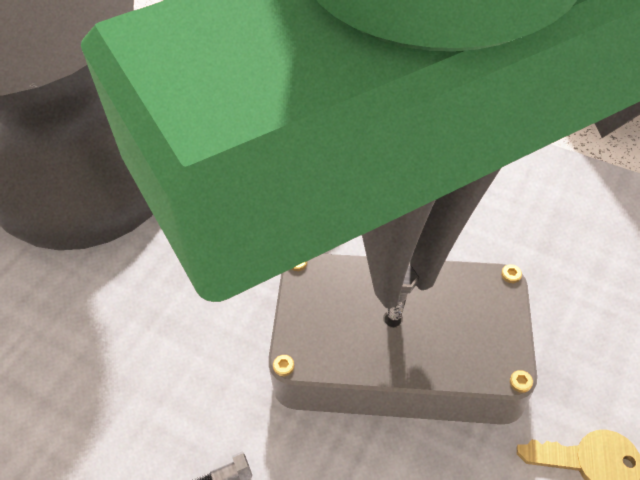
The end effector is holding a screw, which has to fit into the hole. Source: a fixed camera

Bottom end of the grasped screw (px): (394, 313)
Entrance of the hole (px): (393, 318)
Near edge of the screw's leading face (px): (393, 320)
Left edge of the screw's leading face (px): (386, 312)
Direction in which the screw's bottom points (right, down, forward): [-0.05, 0.61, 0.79]
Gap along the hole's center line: 2.4 mm
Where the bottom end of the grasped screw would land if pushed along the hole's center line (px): (393, 317)
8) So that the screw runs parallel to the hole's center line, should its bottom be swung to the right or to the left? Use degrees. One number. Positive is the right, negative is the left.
5
